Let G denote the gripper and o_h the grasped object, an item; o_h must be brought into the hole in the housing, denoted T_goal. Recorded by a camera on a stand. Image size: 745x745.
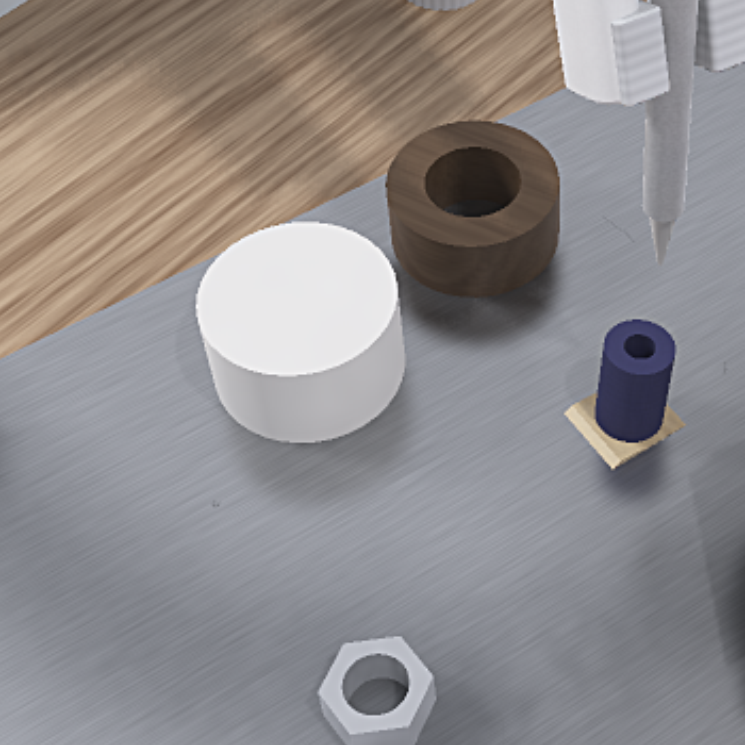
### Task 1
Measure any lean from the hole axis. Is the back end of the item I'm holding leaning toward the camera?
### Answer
Yes.
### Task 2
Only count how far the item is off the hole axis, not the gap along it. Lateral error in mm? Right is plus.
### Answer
1.4 mm
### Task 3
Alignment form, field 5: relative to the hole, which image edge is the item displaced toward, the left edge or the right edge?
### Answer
Right edge
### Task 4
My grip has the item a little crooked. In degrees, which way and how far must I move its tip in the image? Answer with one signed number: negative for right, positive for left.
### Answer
4°
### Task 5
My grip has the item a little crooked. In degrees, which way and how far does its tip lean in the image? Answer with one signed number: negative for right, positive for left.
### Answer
-4°
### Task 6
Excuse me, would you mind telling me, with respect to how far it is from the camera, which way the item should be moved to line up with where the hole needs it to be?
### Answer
Nearer the camera
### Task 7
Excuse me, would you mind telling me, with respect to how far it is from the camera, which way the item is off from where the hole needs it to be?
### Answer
Too far from the camera
